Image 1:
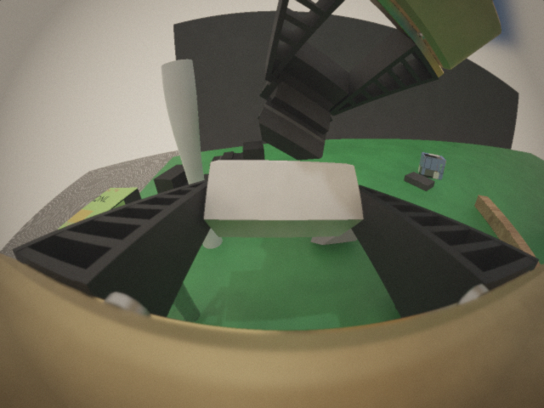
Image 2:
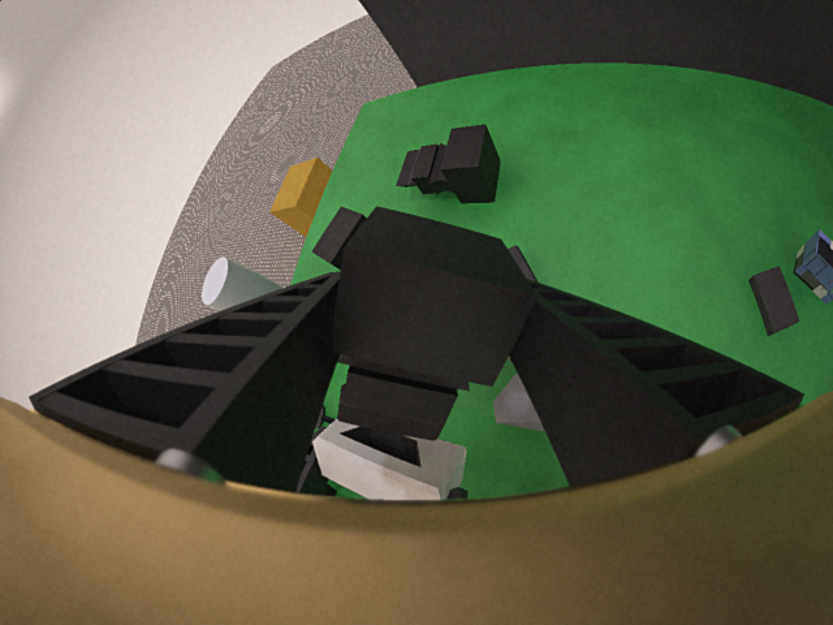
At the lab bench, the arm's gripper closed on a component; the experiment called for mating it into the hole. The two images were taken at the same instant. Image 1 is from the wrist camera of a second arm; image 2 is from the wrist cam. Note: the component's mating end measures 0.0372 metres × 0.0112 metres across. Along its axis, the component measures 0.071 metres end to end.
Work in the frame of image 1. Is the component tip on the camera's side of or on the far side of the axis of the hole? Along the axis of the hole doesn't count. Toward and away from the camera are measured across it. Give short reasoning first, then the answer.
Image 1: leading end at (285, 146), hole at (277, 175)
Image 2: leading end at (388, 421), hole at (385, 440)
Let g be the gap along the axis, d the offset away from image 1's camera, and s the offset to the right in image 1
s ≈ 4.4 mm
In image 1 it looks 14.5 mm out along the axis: 0.87 g - 0.49 d + 0.01 s = 14.5
In image 2 it looks 7.3 mm out along the axis: 0.69 g + 0.54 d - 0.48 s = 7.3
Solving: g = 15.4 mm, d = -2.2 mm
Answer: Camera's side
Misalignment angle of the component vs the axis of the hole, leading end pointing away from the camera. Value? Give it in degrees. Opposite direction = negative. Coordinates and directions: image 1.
-2
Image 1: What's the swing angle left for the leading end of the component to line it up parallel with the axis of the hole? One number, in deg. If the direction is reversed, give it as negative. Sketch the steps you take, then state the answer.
Leading end at (285, 146)
50 mm back along its center line: (303, 88)
If it were straight, that would be at (281, 85)
The difference has a component of 21.3 px right
At about 1.58 px/mm, that's 21.3 / 1.58 = 13.5 mm
Its back end leans asin(13.5 / 50) = 16° that way, so its leading end points left
Answer: -16
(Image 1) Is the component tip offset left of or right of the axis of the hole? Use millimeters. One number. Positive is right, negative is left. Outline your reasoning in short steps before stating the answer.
Leading end at (285, 146), hole at (277, 175)
Gap along the axis ≈ 15.3 mm
Pushed straight in, it lands at (287, 172)
Its miss has a component of 9.7 px right
Scale that way ≈ 2.18 px/mm
Offset = 9.7 / 2.18 = 4.4 mm
Answer: 4.4
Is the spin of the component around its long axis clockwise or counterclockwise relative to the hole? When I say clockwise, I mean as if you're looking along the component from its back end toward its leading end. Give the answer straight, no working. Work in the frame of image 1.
Counterclockwise
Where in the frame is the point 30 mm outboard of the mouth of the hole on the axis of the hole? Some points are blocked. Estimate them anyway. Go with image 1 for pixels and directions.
(276, 127)
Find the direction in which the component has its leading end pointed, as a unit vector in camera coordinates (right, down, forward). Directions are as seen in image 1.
[-0.26, 0.89, -0.37]
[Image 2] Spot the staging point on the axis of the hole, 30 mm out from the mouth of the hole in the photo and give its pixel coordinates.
(380, 383)
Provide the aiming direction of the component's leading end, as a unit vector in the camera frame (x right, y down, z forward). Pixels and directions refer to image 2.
[-0.24, 0.83, 0.50]
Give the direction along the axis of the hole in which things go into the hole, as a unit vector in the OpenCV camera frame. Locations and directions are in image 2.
[0.00, 0.92, 0.40]
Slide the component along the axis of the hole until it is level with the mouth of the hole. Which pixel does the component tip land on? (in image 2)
(390, 448)
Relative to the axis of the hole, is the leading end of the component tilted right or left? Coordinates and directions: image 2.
Left
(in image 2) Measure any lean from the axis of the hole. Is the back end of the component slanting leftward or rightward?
It slants rightward.
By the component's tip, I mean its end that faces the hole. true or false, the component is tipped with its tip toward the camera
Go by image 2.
false
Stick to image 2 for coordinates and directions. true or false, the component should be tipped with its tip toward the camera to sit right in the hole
true
